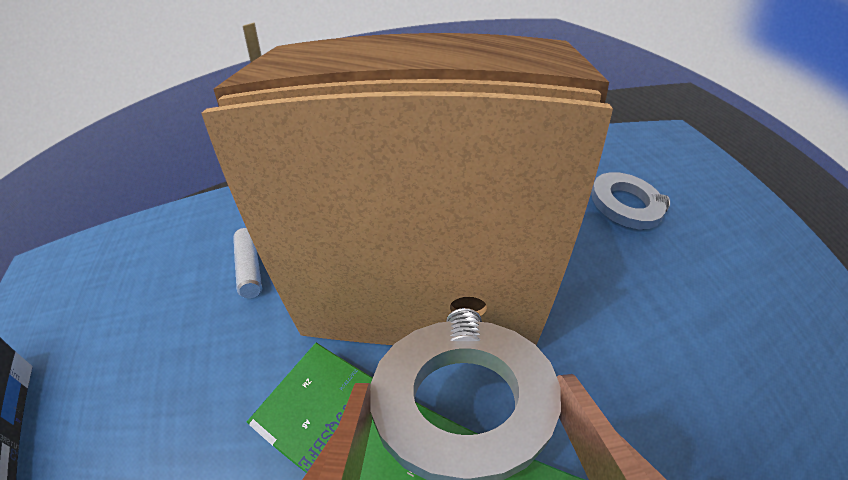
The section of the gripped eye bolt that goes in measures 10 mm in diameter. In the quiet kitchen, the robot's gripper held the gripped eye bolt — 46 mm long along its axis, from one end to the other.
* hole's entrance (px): [468, 307]
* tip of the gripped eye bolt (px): [463, 319]
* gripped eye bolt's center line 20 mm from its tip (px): [465, 379]
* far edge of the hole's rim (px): [468, 318]
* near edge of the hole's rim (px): [468, 296]
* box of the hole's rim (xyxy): [449, 296, 486, 318]
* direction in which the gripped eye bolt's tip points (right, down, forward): [0.06, -0.55, 0.83]
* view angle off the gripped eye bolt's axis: 46°
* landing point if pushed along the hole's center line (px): [464, 301]
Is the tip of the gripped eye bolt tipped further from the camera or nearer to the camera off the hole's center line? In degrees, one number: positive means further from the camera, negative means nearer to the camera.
10
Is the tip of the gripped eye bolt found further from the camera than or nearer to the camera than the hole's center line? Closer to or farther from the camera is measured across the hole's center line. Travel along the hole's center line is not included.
nearer
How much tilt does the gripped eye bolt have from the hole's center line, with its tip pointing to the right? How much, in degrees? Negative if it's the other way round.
-3
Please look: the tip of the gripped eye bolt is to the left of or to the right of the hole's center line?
left
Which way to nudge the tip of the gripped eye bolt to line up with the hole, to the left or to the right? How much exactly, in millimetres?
1 mm right
